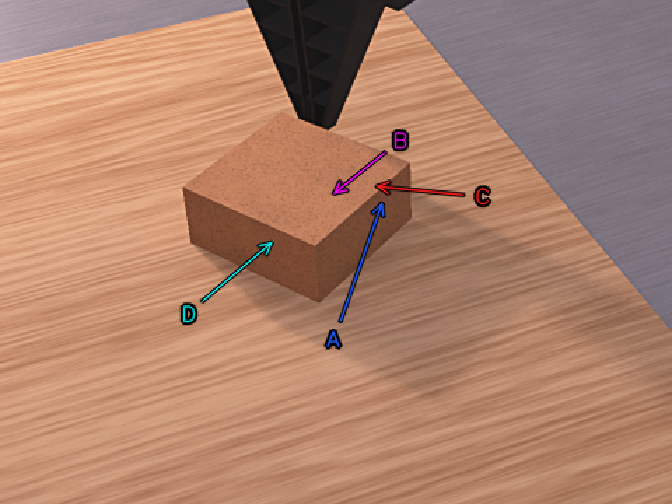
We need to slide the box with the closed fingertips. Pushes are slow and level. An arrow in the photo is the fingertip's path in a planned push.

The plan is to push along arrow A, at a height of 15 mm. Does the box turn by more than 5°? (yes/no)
yes
